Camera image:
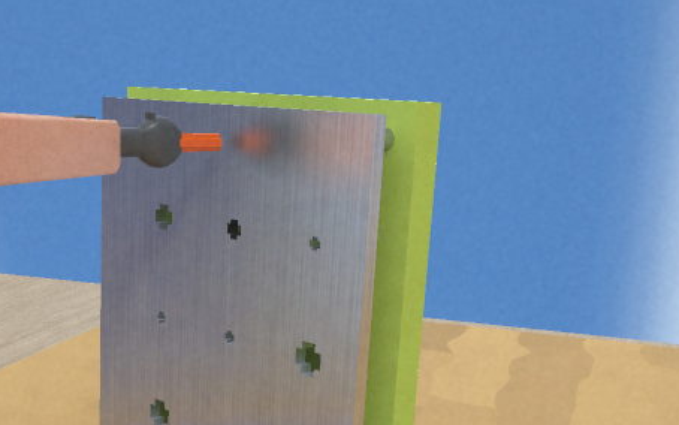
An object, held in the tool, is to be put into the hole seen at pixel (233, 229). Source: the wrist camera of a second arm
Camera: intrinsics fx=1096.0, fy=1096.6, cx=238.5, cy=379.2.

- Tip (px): (218, 142)
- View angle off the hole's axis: 47°
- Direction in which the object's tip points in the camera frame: [0.86, -0.11, 0.49]
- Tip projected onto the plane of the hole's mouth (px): (227, 142)
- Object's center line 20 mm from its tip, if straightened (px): (152, 142)
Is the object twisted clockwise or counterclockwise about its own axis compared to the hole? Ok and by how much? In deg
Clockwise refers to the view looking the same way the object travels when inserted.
Unclear from this view: somewhere between 27° clockwise and 4° counterclockwise. A closer look or another angle would help.
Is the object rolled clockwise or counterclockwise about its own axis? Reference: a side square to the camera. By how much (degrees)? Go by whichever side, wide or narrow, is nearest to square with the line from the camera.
Unclear from this view: somewhere between 24° clockwise and 7° counterclockwise. A closer look or another angle would help.
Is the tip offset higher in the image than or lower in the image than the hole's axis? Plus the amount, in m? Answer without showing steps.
Higher, 0.0208 m
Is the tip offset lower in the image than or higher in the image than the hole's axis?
Higher
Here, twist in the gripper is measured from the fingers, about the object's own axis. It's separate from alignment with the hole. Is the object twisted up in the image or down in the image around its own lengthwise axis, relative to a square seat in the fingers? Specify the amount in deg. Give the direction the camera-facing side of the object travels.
Hard to tell from this view: probably between 16° up and 14° down. A closer look or another angle would help.
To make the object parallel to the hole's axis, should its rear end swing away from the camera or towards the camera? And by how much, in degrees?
Towards, 13°
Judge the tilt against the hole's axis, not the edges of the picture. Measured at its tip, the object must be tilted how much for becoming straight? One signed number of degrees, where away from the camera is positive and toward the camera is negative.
+13°
